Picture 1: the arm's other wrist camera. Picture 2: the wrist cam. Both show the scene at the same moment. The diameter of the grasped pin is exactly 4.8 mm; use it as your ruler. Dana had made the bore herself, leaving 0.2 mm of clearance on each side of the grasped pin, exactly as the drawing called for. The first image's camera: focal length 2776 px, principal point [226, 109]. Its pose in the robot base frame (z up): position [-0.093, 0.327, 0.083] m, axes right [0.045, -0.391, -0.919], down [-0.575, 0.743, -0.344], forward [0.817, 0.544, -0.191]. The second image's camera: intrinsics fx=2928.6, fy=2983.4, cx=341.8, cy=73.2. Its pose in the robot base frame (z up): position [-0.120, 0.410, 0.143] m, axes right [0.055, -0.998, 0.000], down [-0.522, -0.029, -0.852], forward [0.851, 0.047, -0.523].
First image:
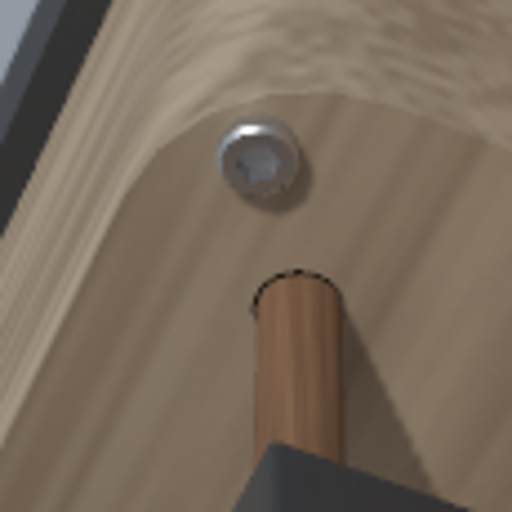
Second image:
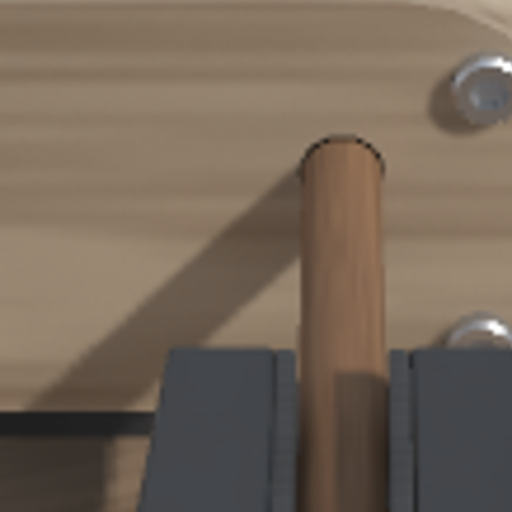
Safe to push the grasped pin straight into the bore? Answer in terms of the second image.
Yes. It's lined up and straight, so push it straight in.
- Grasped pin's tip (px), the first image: [299, 310]
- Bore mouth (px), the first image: [298, 308]
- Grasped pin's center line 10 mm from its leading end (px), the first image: [299, 423]
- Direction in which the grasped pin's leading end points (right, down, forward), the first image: [0.03, -0.53, 0.85]
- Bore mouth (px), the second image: [341, 172]
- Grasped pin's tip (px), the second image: [342, 174]
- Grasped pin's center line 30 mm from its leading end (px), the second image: [342, 497]
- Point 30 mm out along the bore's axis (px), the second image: [342, 496]
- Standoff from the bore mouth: 0.0002 m
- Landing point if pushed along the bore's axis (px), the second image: [342, 172]
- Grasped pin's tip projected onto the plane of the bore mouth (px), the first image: [299, 308]
